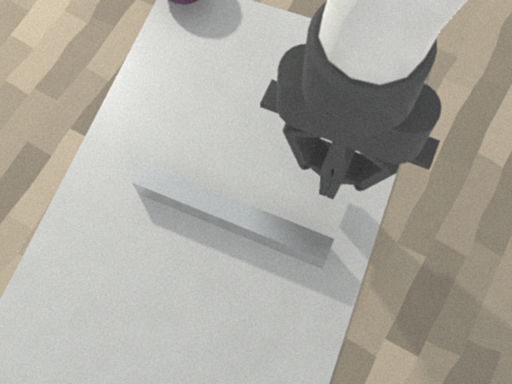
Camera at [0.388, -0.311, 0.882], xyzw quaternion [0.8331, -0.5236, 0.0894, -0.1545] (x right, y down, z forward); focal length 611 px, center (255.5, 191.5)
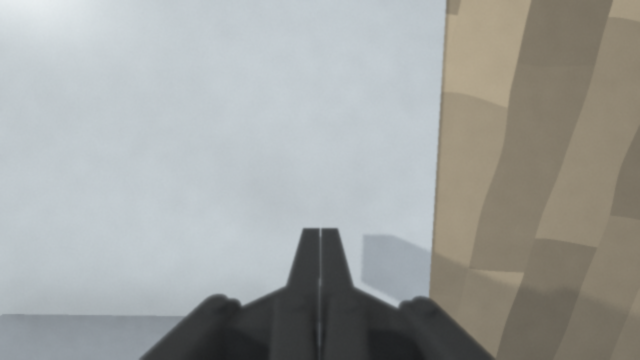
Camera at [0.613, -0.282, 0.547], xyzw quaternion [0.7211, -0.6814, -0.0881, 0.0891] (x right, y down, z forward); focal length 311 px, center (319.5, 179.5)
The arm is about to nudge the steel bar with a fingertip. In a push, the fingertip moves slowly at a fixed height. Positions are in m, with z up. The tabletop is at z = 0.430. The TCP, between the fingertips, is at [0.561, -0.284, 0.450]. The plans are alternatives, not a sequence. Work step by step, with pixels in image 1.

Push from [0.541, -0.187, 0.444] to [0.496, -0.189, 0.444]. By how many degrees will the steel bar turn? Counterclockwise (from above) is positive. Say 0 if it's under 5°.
Center of mass: [231, 215]
Path: [205, 159] to [180, 209]
Looking along the push, its line passes 0.038 m right of the center of mass.
Pushing on the right turns it counterclockwise.
Answer: 21

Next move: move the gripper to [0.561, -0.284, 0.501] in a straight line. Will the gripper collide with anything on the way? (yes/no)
Path of the gripper's tip: [331, 184] to [338, 157]
Height above the table: 0.020 m to 0.071 m
Nothing is in the way.
Answer: no

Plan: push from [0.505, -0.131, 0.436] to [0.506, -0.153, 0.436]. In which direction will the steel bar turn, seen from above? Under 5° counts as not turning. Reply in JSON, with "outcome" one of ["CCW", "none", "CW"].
Center of mass: [231, 215]
Path: [122, 173] to [147, 182]
The line of the push goes through the center of mass.
That leaves almost no lever to turn it.
Answer: {"outcome": "none"}
